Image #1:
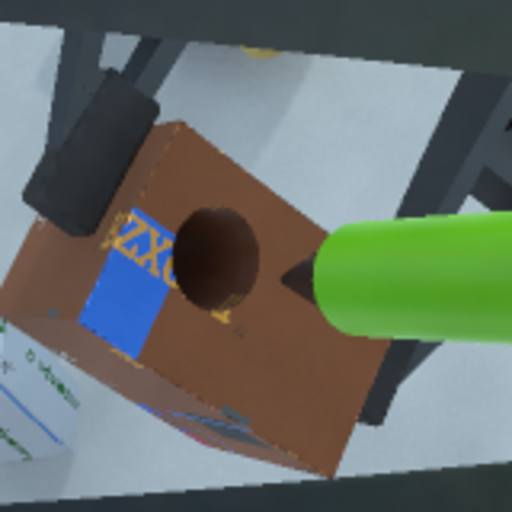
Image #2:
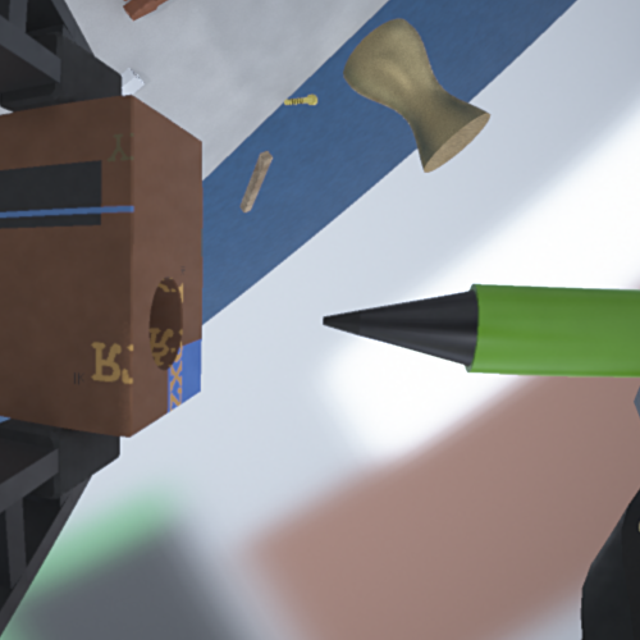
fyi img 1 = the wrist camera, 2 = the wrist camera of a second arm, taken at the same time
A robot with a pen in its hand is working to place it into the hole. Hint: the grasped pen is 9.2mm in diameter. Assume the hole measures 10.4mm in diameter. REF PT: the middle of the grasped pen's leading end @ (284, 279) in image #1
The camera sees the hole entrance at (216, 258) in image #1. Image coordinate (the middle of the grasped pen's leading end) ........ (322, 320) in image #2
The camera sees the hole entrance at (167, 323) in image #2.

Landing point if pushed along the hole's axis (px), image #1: (213, 277)

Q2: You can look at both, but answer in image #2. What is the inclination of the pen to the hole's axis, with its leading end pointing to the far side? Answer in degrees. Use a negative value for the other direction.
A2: -1

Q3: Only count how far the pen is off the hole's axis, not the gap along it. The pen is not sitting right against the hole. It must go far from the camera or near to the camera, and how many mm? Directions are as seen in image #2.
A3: Near to the camera, by 1.6 mm.

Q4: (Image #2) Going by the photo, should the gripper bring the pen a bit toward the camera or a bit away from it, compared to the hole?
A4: A bit toward the camera, 1.6 mm.
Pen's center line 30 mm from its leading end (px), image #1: (446, 278)
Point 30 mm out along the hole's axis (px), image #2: (447, 330)

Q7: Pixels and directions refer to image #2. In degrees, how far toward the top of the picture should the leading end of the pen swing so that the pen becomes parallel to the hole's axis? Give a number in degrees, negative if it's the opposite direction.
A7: -2

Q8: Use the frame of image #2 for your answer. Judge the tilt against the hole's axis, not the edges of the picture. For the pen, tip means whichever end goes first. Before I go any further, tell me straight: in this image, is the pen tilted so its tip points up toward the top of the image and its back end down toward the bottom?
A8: Yes
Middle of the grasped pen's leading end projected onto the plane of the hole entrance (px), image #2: (173, 316)
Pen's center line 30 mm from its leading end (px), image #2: (591, 332)

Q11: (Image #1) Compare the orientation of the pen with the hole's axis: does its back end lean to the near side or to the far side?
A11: Near side

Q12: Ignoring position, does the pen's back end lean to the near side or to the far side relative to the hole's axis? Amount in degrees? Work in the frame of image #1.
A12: Near side, 2 deg
